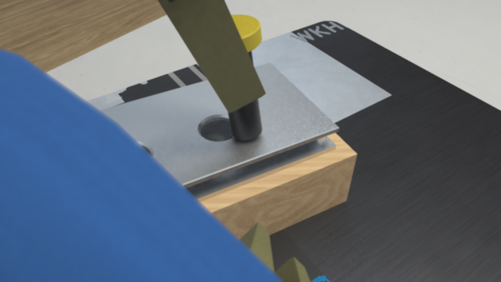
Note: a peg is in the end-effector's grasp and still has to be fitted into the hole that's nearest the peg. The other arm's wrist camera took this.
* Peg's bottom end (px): (247, 131)
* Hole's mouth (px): (218, 127)
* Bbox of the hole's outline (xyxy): [199, 115, 238, 140]
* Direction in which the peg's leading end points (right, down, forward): [0.12, 0.77, 0.63]
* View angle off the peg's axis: 52 degrees
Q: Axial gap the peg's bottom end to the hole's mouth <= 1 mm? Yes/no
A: Yes
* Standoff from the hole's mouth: 0.8 mm
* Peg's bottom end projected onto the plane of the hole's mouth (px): (247, 133)
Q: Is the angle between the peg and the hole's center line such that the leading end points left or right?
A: Right
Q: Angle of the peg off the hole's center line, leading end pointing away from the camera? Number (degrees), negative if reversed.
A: -3
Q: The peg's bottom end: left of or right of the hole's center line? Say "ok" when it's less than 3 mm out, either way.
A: Right
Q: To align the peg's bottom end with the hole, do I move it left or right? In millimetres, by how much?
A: 11.4 mm left
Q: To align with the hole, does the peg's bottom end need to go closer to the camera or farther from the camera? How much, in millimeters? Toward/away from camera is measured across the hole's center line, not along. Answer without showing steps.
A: 4.5 mm farther
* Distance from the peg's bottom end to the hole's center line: 12.3 mm
